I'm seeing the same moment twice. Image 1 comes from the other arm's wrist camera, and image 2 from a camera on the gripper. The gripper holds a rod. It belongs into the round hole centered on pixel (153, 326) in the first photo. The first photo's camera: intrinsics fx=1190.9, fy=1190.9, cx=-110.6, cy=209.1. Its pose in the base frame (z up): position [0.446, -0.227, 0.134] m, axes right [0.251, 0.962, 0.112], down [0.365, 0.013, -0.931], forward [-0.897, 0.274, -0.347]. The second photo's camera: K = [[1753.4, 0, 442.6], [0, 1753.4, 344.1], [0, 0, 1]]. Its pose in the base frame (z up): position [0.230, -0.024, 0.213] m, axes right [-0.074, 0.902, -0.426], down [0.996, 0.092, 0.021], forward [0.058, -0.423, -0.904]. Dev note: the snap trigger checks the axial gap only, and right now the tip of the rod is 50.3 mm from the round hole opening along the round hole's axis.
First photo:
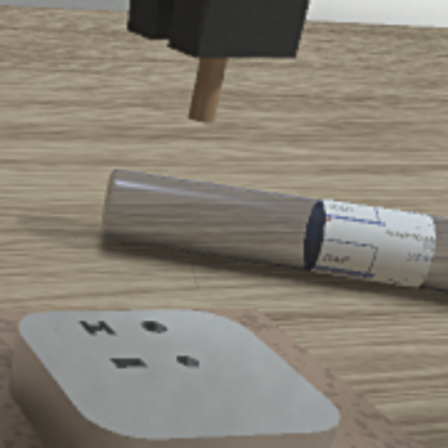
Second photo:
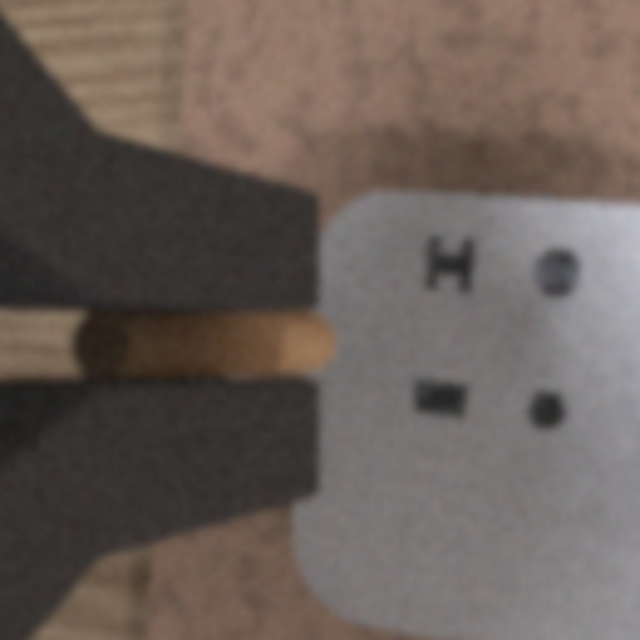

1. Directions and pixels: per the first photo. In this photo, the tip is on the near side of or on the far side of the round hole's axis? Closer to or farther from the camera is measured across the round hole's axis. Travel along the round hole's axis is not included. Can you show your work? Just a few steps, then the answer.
The first photo: tip at (201, 119), round hole at (153, 326)
The second photo: tip at (310, 341), round hole at (557, 272)
Let g be the gap along the axis, d the offset away from the first photo's camera, and s the offset to the right in the first photo
s ≈ 0.7 mm
In the first photo it looks 42.7 mm out along the axis: 0.92 g + 0.4 d = 42.7
In the second photo it looks 7.2 mm across the axis (down is positive): -0.84 d + 0.55 s = 7.2
Solving: g = 49.9 mm, d = -8.1 mm
Answer: near side
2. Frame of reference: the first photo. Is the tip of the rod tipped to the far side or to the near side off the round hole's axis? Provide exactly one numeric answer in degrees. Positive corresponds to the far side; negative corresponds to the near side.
0
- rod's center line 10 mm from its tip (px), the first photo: (211, 70)
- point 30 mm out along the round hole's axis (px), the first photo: (180, 200)
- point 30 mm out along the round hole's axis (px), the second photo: (447, 268)
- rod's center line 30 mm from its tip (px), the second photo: (111, 345)
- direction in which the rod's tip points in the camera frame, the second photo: [0.43, -0.01, 0.90]
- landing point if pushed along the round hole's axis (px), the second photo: (523, 333)
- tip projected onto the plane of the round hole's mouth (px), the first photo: (154, 342)
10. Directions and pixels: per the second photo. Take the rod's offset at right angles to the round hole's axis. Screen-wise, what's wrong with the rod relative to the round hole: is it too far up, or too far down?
It's too far down on the screen.
